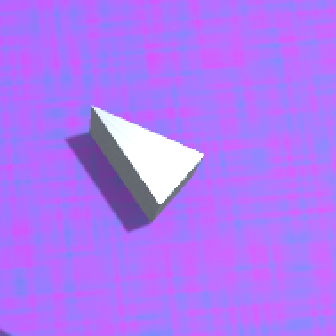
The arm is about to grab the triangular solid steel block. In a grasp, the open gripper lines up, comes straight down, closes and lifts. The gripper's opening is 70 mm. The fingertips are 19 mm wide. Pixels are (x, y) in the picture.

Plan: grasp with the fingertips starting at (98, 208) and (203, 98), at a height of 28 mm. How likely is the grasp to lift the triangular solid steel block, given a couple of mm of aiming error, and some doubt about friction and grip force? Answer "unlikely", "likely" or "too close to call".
likely
